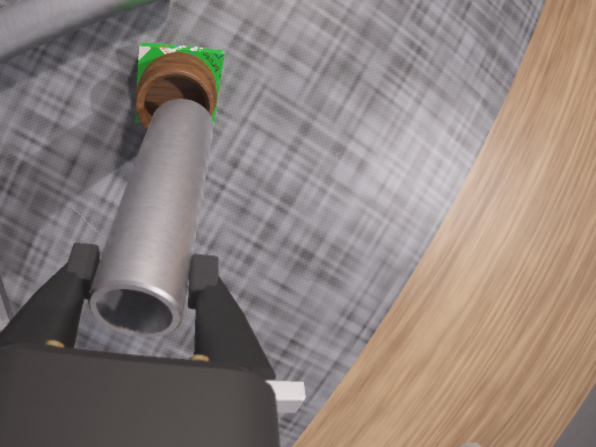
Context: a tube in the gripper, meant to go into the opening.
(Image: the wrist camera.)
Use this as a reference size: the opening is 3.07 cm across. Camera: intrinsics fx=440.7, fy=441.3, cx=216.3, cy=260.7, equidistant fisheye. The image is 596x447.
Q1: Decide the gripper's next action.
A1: Tilt the tube's rear end 4° to the right and 9° nearer to the camera, pivoting on its tip. Shift the tube 5.3 mm to the left and 7.0 mm nearer to the camera. Then push it straight in.
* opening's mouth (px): [174, 107]
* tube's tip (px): [182, 126]
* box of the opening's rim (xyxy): [143, 77, 205, 135]
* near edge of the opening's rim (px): [178, 78]
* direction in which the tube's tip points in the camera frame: [0.08, -0.75, 0.66]
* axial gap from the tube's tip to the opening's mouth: 5.8 mm
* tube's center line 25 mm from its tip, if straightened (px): [179, 148]
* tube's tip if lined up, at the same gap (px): [173, 111]
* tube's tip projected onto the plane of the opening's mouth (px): [182, 121]
